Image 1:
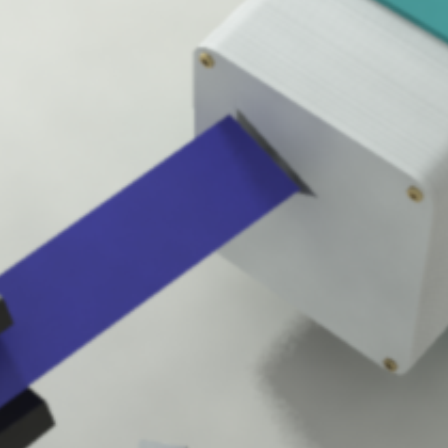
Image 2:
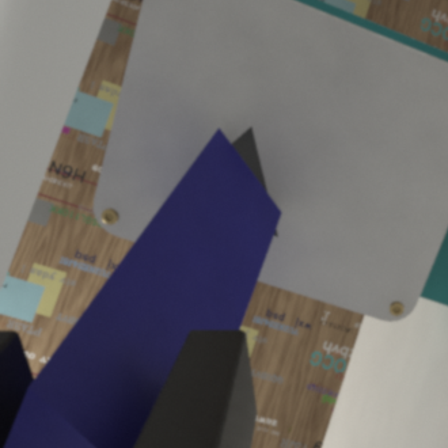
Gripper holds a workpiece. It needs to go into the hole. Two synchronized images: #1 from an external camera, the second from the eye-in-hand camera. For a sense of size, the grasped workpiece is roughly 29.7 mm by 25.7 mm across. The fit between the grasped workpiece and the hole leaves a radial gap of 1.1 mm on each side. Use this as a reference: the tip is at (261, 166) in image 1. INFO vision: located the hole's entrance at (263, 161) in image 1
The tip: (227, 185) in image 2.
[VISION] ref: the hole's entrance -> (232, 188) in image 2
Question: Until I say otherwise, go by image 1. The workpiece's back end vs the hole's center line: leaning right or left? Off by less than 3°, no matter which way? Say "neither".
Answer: left
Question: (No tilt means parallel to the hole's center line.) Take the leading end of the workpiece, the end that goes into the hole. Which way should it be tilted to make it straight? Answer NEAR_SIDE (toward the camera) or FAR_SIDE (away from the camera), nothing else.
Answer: FAR_SIDE
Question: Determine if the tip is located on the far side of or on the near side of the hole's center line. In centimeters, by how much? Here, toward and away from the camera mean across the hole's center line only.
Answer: 0.2 cm to the near side
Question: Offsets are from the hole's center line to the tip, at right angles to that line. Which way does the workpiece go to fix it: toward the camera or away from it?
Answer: Away from the camera, 2 mm.
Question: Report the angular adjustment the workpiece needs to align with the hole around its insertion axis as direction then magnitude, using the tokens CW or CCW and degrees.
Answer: CW 21
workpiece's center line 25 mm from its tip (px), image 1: (192, 215)
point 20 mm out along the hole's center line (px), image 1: (217, 207)
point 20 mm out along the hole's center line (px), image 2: (219, 206)
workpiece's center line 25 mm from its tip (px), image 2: (205, 223)
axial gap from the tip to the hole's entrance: 0.2 cm
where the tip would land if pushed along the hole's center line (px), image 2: (228, 183)
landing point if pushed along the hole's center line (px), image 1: (266, 160)
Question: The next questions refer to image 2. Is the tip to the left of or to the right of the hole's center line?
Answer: left
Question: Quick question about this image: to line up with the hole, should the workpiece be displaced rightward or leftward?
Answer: It should be displaced rightward.
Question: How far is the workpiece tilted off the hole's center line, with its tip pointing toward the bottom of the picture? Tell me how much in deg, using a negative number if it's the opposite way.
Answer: -10
